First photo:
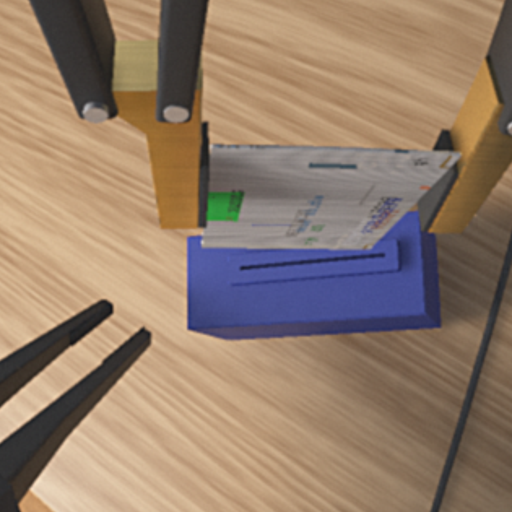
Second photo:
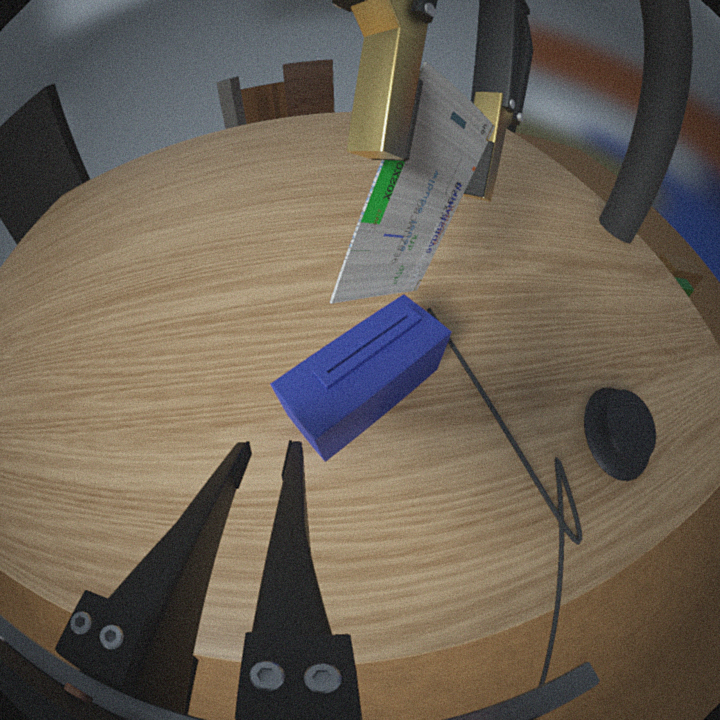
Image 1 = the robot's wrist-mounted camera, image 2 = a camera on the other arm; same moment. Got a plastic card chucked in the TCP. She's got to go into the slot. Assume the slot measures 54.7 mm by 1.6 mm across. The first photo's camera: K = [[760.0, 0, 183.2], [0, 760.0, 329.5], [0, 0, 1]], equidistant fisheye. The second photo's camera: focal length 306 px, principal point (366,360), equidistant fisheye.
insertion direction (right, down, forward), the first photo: [0.45, 0.12, 0.89]
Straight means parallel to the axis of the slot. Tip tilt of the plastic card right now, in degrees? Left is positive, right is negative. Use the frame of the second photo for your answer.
+18°
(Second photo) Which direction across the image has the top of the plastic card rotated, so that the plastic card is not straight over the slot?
Right
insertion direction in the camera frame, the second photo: [-0.01, 0.54, 0.84]
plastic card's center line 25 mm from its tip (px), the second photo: (403,241)
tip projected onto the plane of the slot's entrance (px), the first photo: (316,267)
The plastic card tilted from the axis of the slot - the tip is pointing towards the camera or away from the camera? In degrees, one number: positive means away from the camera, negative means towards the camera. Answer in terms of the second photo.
-19
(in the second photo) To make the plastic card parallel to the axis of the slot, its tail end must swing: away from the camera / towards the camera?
towards
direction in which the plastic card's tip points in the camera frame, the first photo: [0.00, 0.14, 0.99]
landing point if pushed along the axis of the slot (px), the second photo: (377,342)
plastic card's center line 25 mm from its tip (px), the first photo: (298,226)
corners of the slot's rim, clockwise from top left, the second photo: (327,370), (407,314), (409,316), (329,372)
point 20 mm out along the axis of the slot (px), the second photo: (371,315)
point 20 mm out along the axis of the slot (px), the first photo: (292,249)
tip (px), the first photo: (286,247)
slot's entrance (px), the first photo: (310,261)
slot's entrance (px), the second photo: (370,341)
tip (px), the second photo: (379,295)
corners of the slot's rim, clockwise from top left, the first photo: (241,266), (382,252), (382,257), (241,270)
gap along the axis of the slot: 32.8 mm
